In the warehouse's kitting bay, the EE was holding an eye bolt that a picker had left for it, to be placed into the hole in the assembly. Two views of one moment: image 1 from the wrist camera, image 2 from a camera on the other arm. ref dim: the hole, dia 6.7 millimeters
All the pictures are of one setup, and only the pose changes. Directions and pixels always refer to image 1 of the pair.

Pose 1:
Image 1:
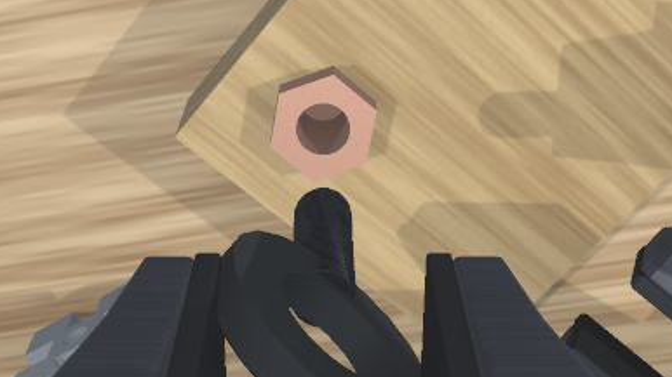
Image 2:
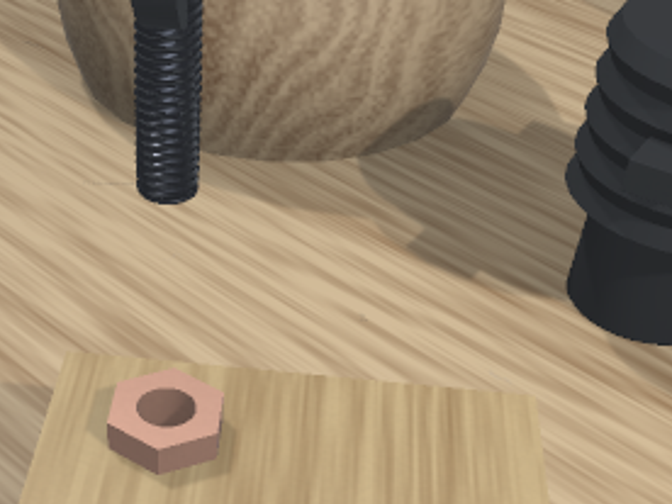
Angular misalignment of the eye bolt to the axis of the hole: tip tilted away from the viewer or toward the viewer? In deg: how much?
0.0°
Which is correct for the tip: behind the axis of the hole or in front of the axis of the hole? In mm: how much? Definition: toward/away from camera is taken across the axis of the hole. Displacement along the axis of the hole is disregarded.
0.0 mm
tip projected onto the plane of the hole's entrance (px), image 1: (323, 129)
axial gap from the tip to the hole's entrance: 26.6 mm

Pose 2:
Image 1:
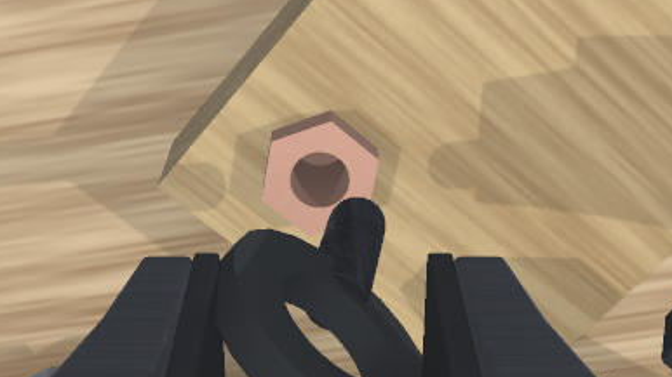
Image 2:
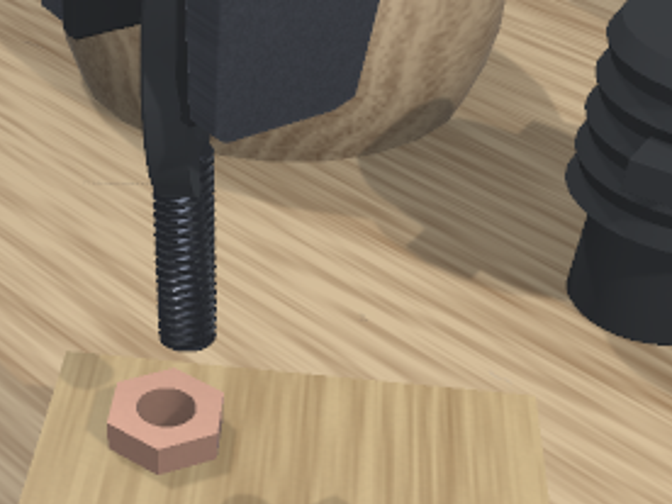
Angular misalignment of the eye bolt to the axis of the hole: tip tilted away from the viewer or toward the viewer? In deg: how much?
away, 2.2°
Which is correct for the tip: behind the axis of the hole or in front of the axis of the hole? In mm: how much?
behind, 0.1 mm
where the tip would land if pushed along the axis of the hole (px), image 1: (354, 180)
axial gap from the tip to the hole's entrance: 11.9 mm

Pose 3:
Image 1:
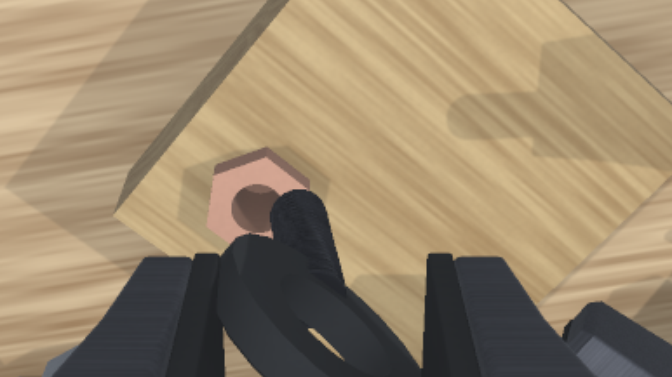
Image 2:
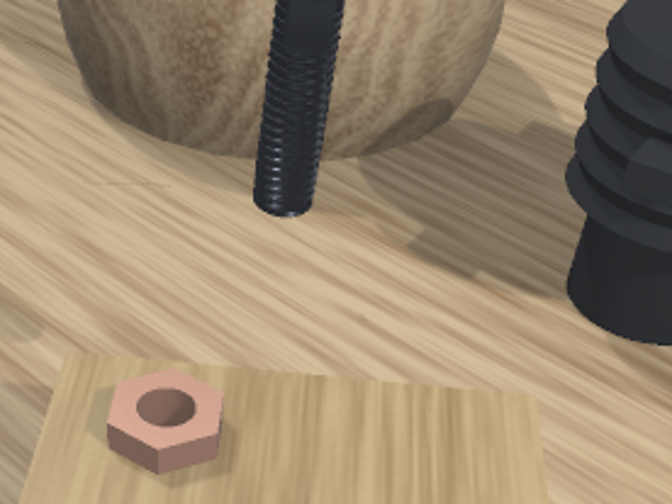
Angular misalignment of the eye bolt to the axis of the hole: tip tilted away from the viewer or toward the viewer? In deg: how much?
away, 0.3°
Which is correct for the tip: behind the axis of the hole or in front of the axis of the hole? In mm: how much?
in front, 10.0 mm
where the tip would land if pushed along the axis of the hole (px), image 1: (297, 134)
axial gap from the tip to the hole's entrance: 25.1 mm

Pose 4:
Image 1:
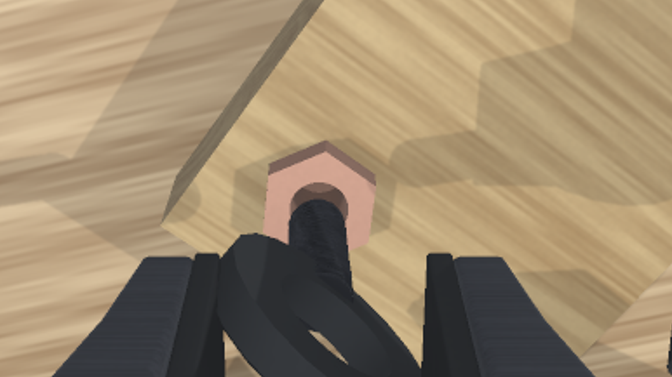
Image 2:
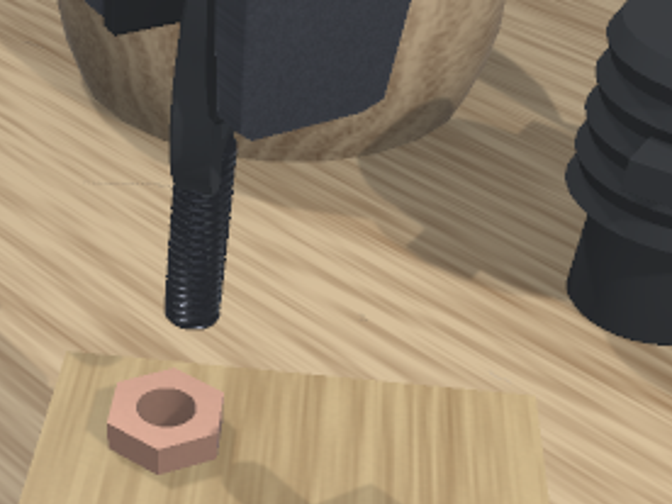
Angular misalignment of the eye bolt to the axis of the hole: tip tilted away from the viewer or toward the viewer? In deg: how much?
away, 2.7°
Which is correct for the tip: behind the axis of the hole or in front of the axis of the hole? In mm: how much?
in front, 3.1 mm
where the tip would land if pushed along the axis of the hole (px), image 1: (317, 184)
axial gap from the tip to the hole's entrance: 11.3 mm

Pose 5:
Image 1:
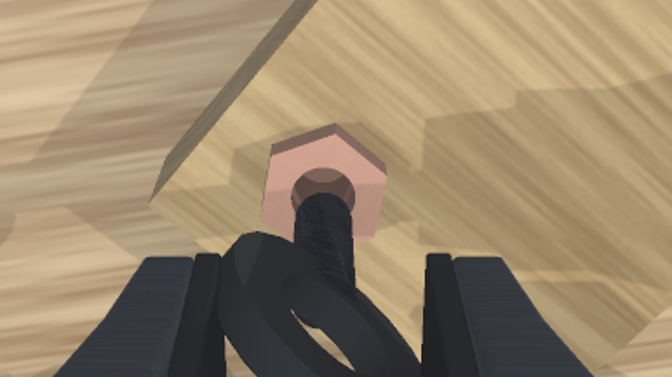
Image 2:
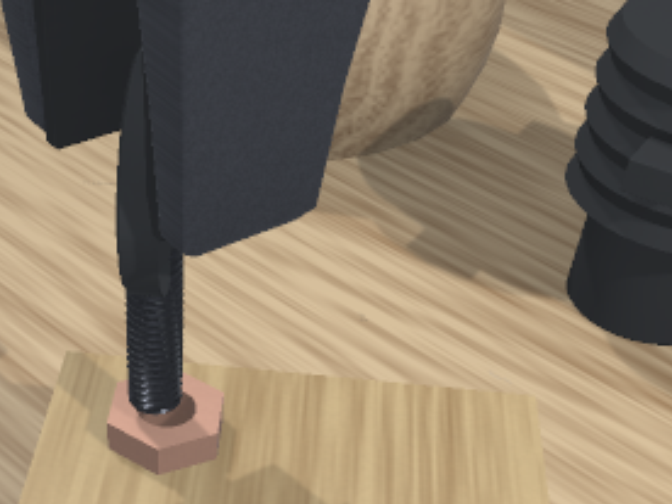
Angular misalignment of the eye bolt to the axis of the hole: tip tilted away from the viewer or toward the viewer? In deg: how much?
0.0°
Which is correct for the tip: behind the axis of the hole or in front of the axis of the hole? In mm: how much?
behind, 1.5 mm
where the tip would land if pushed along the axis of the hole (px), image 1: (323, 211)
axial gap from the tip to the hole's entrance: 2.0 mm
